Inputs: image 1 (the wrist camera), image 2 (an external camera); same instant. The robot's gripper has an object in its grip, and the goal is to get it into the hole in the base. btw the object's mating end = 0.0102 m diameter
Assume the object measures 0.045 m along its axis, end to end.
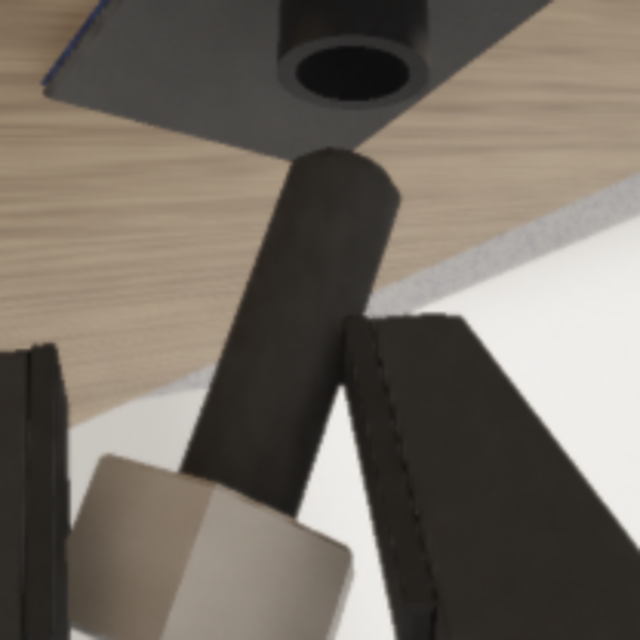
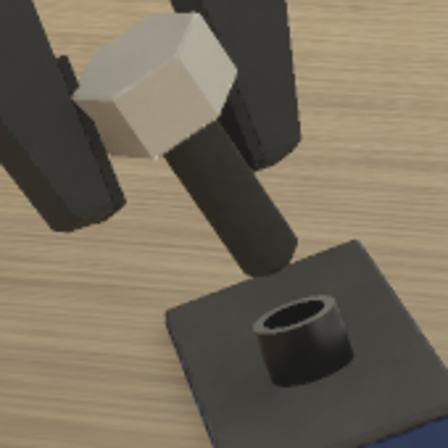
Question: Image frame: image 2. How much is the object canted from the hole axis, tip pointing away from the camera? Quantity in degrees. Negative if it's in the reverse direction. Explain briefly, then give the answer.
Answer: If it were straight, the object would be seen about 73° from end-on
It's seen about 63° from end-on
Its back end leans 73 - 63 = 10° towards the camera, so its tip points away from the camera
Final answer: 10
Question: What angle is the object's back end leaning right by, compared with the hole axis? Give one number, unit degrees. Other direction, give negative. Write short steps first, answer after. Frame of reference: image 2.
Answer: Tip at (275, 262)
30 mm back along its center line: (180, 124)
If it were straight, that would be at (215, 93)
The difference has a component of 43.0 px left
At about 6.46 px/mm, that's 43.0 / 6.46 = 6.7 mm
Its back end leans asin(6.7 / 30) = 13° that way, so its tip points right
Final answer: -13
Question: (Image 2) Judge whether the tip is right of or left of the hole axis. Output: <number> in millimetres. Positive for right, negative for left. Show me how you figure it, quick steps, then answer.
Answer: Tip at (275, 262), hole at (293, 314)
Gap along the axis ≈ 9.5 mm
Pushed straight in, it lands at (293, 314)
Its miss has a component of 0.1 px left
Scale that way ≈ 6.28 px/mm
Offset = 0.1 / 6.28 = 0.0 mm
Final answer: 0.0
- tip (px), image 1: (351, 166)
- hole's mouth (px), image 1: (352, 74)
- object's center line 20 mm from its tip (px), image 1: (278, 375)
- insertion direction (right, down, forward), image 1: [0.10, -0.87, 0.49]
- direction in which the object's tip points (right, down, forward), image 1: [0.38, -0.85, 0.38]
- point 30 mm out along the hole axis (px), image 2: (234, 147)
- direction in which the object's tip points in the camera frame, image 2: [0.60, 0.69, 0.41]
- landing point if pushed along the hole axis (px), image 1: (352, 74)
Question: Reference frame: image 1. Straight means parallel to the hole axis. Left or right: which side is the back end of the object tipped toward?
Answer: Left
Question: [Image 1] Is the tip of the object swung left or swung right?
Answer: It's swung right.
